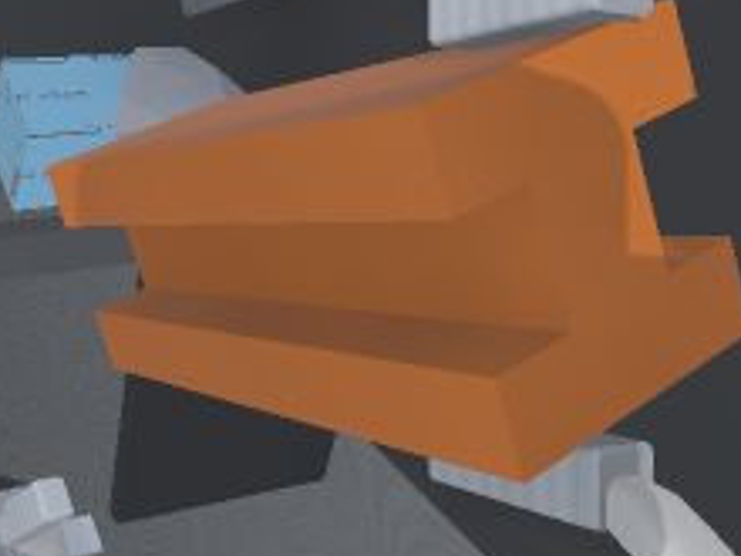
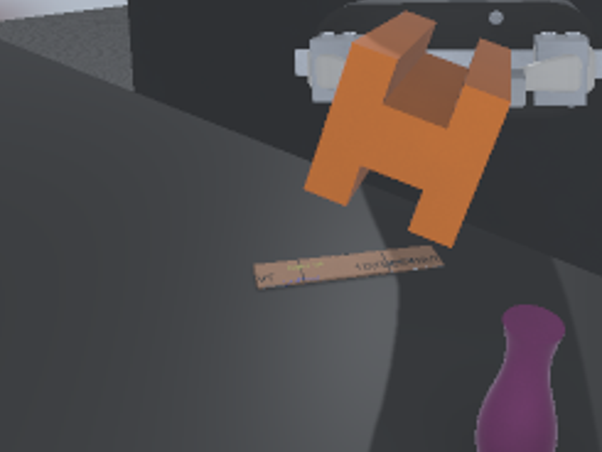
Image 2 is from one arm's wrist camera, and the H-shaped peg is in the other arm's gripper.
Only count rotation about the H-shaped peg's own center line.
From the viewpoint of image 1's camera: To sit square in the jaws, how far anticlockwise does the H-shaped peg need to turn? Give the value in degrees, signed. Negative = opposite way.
-20.5

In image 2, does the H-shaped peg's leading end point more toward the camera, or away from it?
Toward
